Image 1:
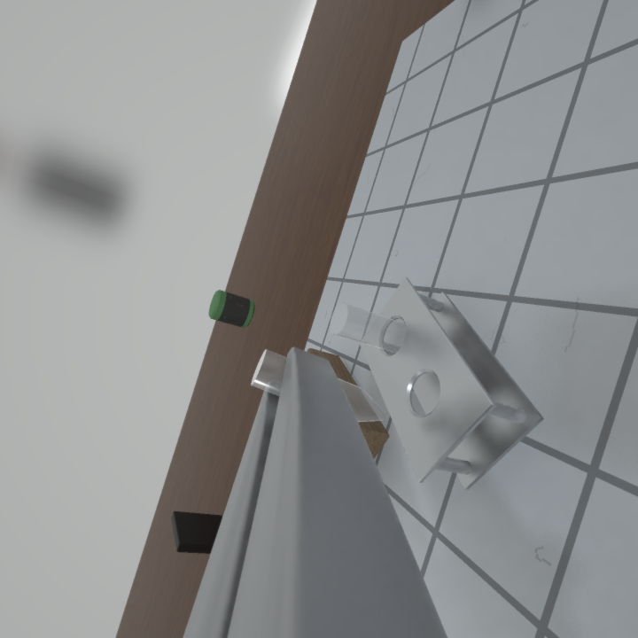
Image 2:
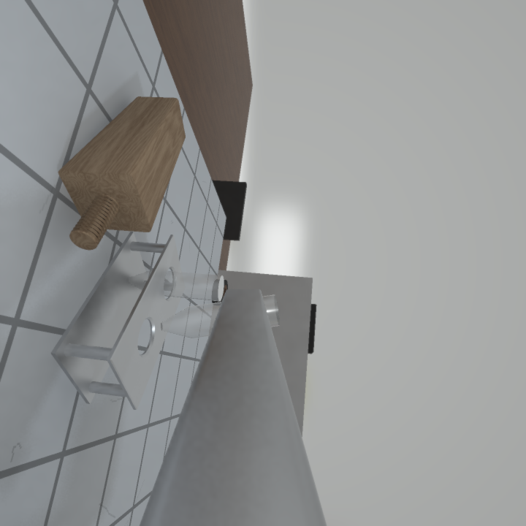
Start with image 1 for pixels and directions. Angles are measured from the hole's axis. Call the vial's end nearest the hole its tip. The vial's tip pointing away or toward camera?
toward
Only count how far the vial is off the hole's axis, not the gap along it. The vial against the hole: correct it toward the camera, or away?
toward the camera
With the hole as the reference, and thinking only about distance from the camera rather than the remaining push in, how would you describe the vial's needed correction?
Closer to the camera
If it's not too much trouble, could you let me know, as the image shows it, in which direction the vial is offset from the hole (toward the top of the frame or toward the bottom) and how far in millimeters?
Toward the bottom of the frame, 12 mm
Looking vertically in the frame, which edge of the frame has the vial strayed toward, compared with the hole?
The bottom edge
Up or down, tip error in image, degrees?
Down 8°
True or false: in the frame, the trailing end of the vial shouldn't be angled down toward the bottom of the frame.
False
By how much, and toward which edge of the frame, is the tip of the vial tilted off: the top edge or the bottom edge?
8° toward the bottom edge
